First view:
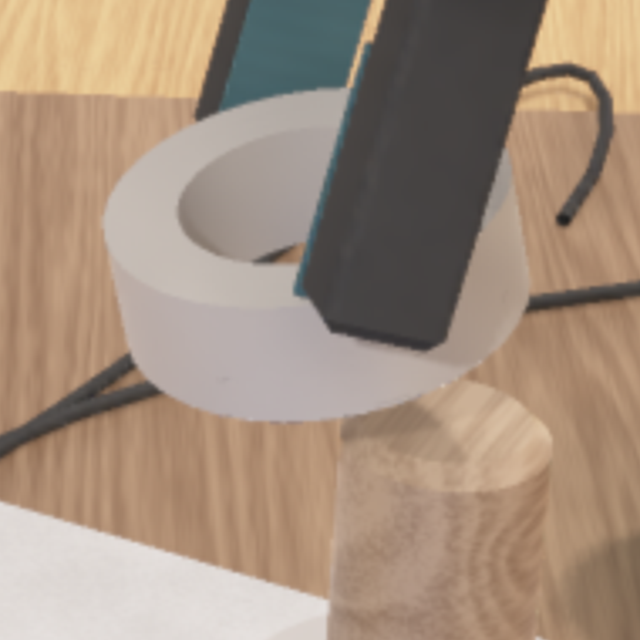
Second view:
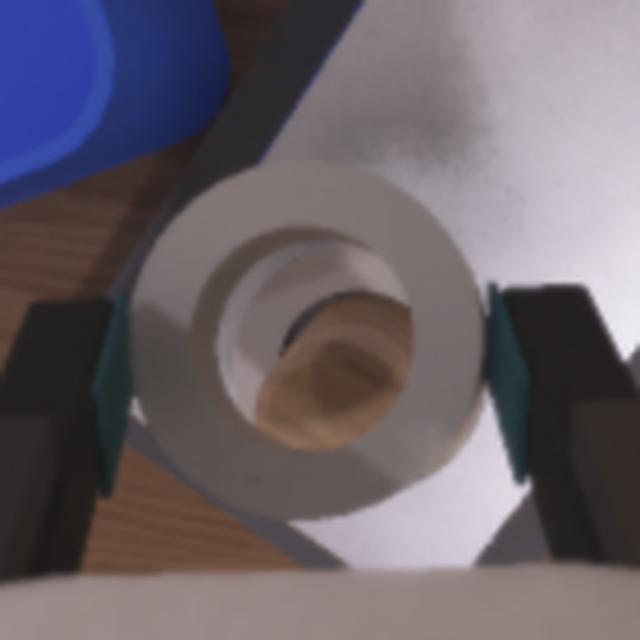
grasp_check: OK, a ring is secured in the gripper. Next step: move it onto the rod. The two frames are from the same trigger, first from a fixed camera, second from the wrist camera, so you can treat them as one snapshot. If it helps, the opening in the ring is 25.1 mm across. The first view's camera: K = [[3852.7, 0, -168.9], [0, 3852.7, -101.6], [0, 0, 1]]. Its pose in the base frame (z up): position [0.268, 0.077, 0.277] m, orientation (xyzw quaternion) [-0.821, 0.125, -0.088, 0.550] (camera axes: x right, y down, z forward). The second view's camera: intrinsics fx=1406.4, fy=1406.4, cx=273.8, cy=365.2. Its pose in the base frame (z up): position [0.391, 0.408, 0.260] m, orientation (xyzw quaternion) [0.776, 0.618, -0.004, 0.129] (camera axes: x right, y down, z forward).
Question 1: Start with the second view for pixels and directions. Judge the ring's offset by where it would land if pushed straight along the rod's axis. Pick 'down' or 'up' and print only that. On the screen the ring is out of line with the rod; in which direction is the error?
up

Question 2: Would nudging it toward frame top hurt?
Yes

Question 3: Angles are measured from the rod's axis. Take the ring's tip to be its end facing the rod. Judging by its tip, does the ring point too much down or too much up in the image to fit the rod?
down

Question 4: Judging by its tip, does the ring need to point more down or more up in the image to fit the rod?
up
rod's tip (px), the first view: (447, 419)
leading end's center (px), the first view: (326, 306)
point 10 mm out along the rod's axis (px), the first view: (454, 330)
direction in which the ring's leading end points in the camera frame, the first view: [0.21, 0.88, 0.42]
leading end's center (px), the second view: (320, 345)
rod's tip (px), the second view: (330, 424)
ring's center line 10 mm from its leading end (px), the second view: (305, 341)
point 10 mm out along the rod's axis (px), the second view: (320, 443)
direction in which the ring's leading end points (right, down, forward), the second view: [0.20, 0.03, 0.98]
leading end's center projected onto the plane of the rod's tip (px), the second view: (333, 326)
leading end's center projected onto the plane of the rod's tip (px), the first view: (319, 421)
